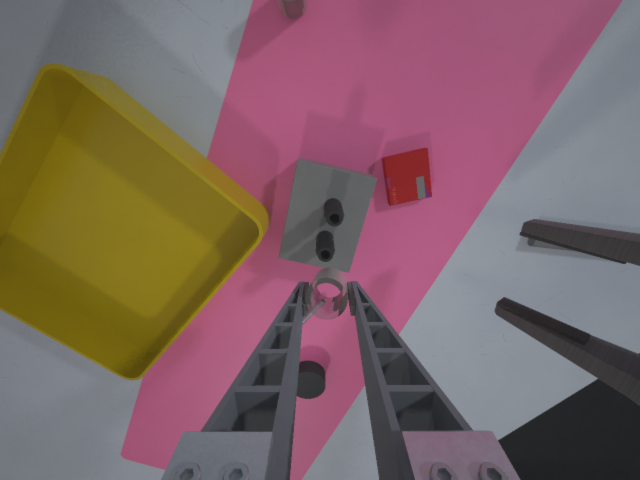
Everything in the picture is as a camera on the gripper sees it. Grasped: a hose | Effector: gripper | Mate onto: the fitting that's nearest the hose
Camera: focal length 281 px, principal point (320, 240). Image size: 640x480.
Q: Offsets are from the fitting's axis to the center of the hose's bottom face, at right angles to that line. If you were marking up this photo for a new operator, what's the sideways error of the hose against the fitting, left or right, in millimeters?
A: Right, 2 mm
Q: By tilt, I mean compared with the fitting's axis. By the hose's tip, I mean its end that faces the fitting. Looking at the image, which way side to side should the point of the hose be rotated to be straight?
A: Left
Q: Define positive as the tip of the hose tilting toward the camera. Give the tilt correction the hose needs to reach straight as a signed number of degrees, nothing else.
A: 17
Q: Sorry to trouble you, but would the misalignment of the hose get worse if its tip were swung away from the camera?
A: Yes
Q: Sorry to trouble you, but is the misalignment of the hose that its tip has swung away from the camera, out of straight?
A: Yes
